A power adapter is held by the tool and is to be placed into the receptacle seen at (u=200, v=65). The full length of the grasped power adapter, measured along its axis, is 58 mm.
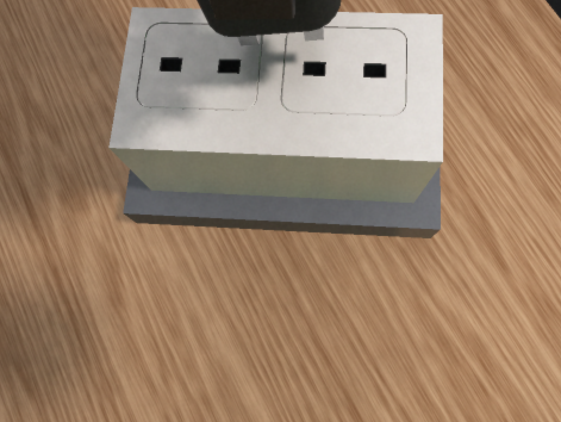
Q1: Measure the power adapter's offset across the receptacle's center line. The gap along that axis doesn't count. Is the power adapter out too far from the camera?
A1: No
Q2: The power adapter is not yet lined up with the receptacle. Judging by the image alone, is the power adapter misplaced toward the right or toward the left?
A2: Toward the right
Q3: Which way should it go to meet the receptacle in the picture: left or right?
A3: Left
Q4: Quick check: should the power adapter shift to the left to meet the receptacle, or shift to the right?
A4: It should shift to the left.
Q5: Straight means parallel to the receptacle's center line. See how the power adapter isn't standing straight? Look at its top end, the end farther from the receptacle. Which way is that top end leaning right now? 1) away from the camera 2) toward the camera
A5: 2
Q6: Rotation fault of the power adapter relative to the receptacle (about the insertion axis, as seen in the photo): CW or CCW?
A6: CCW
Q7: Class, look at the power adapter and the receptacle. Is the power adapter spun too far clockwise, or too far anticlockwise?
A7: anticlockwise
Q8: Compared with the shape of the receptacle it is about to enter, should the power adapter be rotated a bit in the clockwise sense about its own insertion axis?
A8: Yes
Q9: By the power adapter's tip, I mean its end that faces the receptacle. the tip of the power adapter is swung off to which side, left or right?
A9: right
